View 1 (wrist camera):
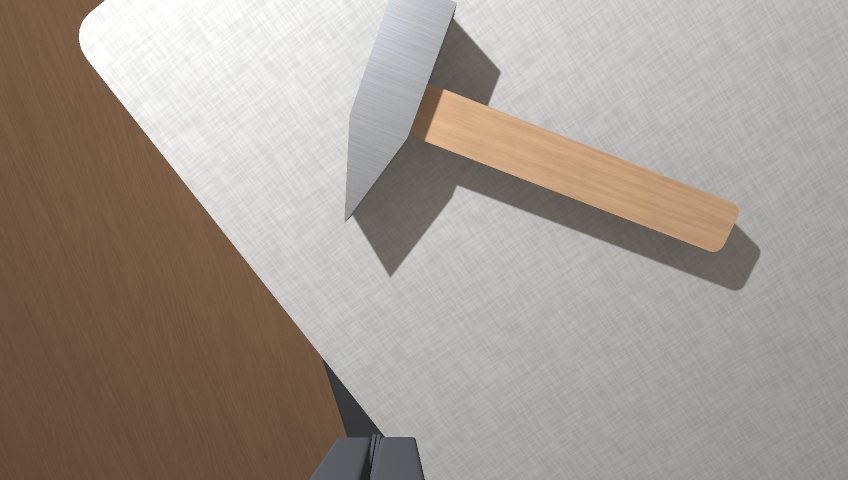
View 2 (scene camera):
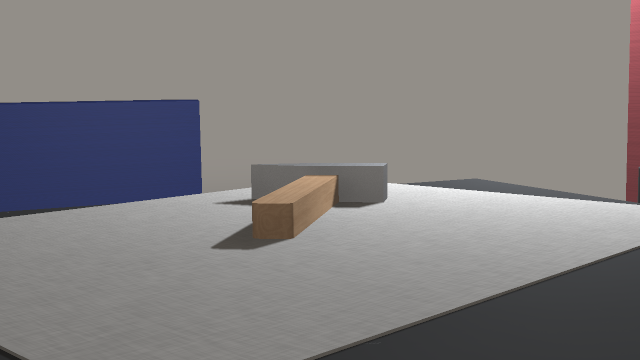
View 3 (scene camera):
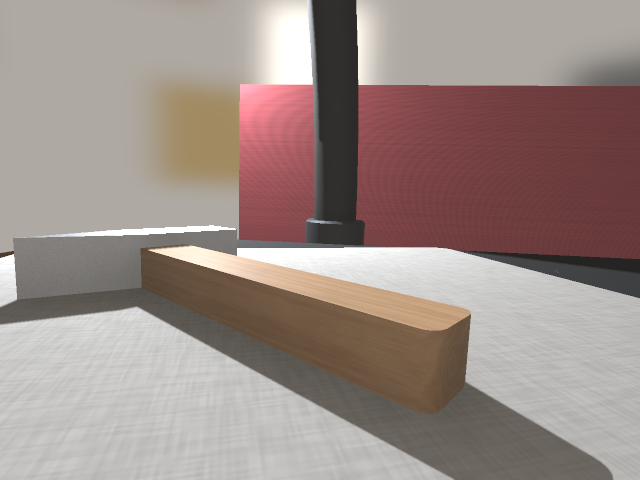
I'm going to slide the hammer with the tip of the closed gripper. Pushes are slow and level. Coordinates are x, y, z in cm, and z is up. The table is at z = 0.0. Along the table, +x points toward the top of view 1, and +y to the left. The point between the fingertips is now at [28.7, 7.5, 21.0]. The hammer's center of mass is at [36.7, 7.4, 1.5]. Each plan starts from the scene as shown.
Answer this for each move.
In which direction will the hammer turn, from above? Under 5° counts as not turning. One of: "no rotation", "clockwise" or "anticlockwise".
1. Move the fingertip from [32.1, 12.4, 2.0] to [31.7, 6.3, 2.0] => anticlockwise
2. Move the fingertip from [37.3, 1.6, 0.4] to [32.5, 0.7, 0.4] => clockwise
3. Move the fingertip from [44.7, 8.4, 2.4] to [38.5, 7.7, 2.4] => no rotation
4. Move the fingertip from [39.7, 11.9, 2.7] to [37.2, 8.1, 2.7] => no rotation
